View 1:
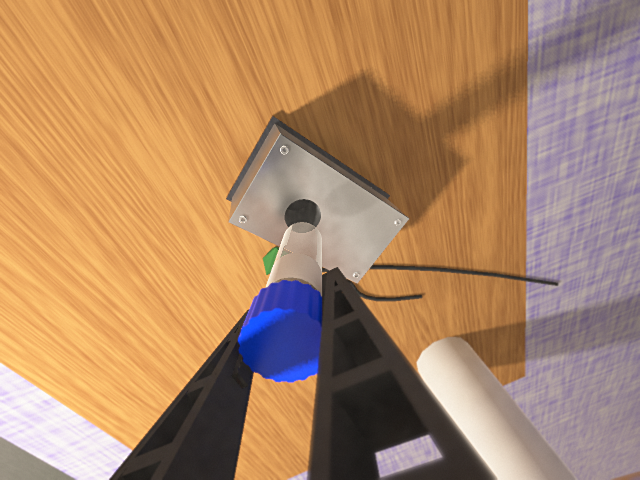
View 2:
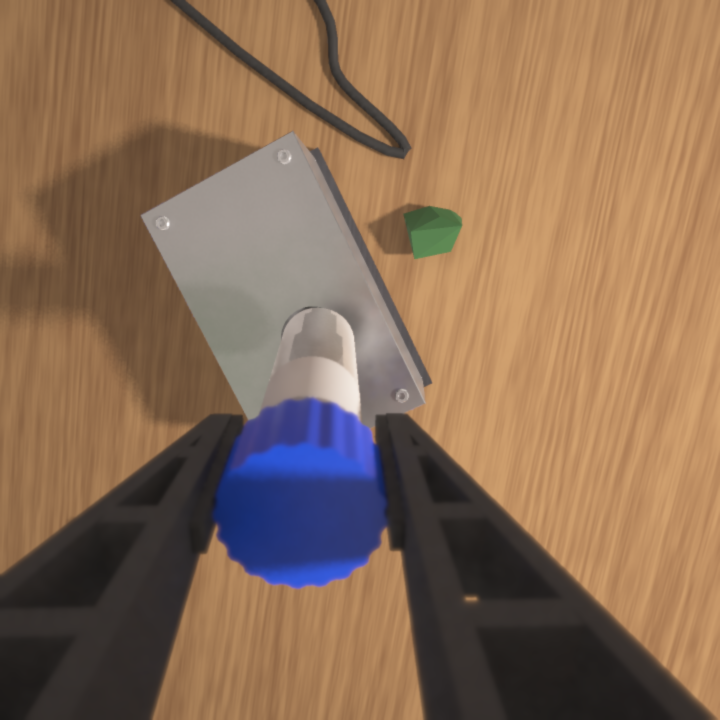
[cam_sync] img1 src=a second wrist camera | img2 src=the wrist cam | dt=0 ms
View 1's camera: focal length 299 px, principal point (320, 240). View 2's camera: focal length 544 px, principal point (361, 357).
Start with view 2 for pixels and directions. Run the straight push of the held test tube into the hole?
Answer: Not yet. Tilt the held test tube's rear end 7° left and 12° up in the image, pivoting on its tip. Shift the held test tube 0.005 m left and 0.002 m down in the image. Then slide it straight in.
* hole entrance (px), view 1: (303, 216)
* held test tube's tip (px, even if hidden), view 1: (302, 239)
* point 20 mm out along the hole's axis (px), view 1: (309, 232)
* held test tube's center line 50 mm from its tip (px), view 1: (293, 293)
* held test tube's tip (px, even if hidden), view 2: (318, 341)
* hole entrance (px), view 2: (313, 339)
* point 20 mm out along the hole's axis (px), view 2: (300, 348)
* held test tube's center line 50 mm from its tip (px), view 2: (309, 429)
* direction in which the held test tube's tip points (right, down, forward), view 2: [-0.04, -0.35, 0.94]
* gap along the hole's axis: 0.019 m
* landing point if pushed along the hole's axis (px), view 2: (328, 333)
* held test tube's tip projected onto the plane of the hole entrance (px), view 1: (297, 223)
